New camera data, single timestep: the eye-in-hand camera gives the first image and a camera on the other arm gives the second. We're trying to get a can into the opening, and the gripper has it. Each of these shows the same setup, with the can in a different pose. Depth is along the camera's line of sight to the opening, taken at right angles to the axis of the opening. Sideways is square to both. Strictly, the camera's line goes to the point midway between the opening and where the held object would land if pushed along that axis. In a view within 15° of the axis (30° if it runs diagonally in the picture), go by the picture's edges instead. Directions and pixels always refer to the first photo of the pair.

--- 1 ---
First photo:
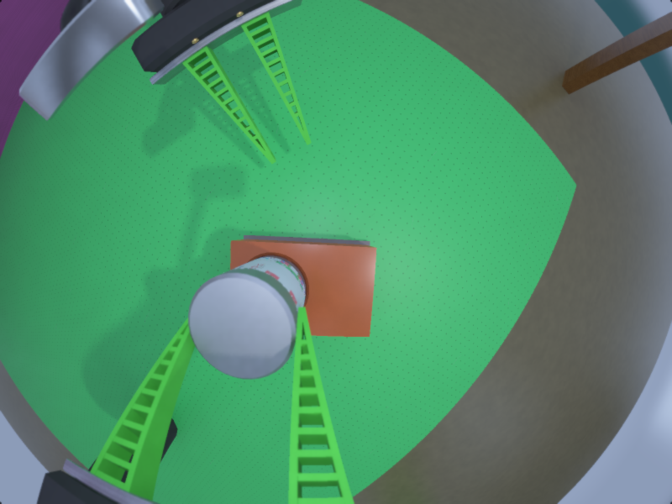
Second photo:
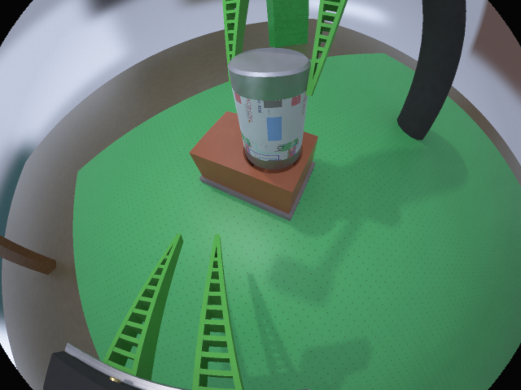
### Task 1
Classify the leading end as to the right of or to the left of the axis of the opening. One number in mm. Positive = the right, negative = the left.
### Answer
0.0
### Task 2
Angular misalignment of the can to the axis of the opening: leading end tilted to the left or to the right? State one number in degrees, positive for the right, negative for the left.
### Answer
0
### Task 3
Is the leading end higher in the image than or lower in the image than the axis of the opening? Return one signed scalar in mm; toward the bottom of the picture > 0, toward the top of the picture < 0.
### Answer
0.0
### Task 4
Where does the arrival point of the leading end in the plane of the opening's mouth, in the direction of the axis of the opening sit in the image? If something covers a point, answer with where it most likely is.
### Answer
(272, 289)
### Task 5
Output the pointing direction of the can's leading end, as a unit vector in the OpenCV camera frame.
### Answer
[-0.06, -0.07, 1.00]

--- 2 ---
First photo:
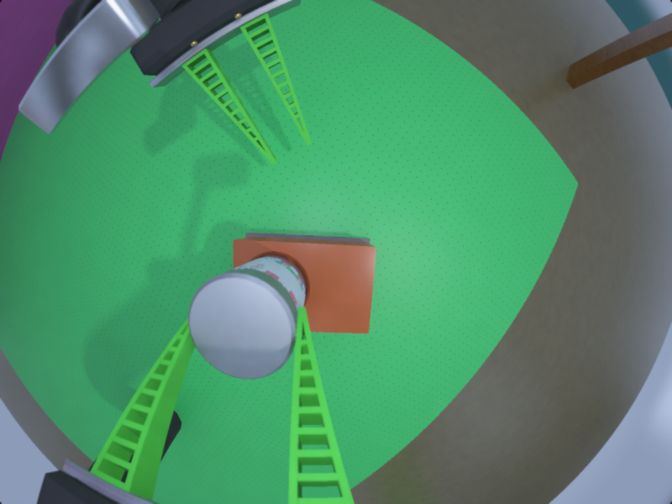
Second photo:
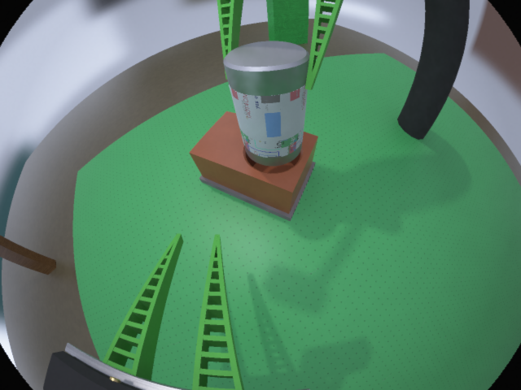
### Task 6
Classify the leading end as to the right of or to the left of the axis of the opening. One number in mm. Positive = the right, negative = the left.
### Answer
-0.4
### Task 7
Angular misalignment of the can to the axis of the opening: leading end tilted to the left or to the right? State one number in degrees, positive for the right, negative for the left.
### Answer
-1
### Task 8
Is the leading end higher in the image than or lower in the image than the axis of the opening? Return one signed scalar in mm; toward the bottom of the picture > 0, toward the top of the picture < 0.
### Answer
0.3
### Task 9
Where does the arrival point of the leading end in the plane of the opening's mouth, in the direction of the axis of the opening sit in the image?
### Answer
(273, 287)
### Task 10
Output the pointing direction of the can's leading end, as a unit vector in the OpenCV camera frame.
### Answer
[-0.06, -0.07, 1.00]

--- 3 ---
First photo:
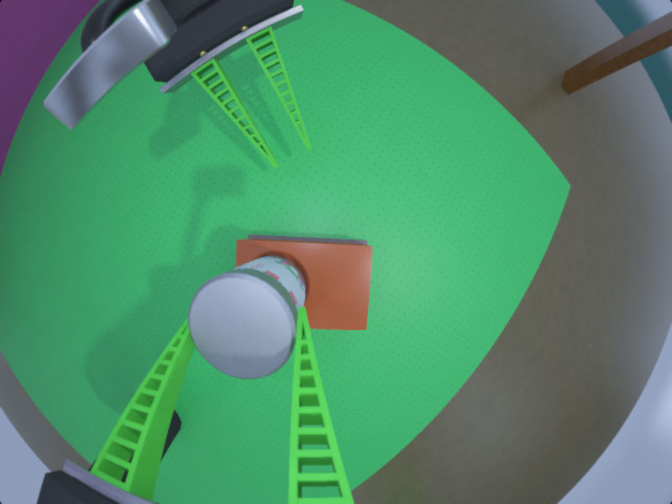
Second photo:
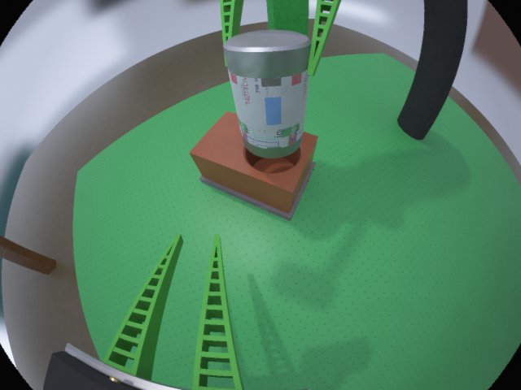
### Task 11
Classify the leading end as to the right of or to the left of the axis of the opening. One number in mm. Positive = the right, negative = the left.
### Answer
0.2
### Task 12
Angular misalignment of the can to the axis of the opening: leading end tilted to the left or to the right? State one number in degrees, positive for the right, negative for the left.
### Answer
0
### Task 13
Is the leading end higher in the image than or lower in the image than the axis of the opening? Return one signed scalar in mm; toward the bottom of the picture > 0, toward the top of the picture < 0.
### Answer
0.3
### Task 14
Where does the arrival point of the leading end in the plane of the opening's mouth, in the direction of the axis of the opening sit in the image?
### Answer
(275, 285)
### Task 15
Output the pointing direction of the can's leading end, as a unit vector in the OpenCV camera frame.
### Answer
[-0.06, -0.07, 1.00]

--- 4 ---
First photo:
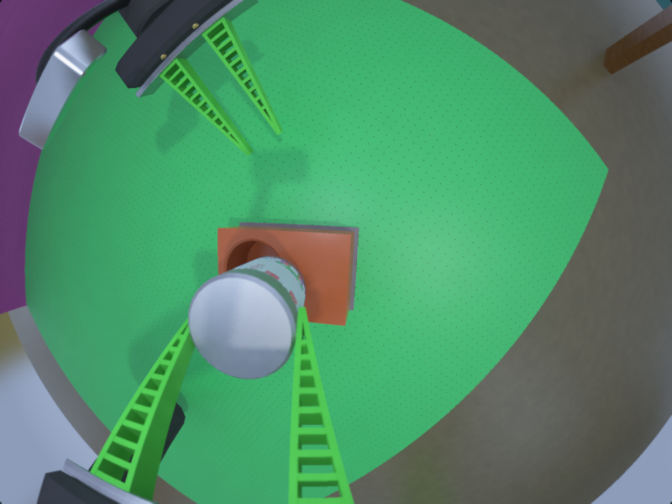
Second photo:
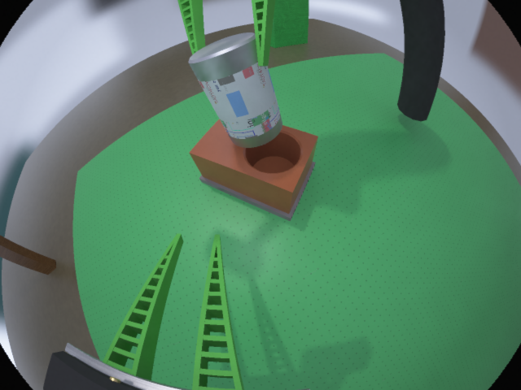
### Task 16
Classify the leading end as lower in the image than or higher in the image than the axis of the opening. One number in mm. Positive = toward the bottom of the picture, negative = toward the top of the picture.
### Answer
20.4
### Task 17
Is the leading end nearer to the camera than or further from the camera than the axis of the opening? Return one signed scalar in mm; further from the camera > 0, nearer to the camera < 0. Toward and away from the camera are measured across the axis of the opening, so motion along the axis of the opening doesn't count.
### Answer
-14.3
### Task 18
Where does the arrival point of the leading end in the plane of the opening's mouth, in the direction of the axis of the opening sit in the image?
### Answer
(277, 286)
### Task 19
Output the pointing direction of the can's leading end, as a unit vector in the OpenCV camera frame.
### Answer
[-0.06, -0.07, 1.00]
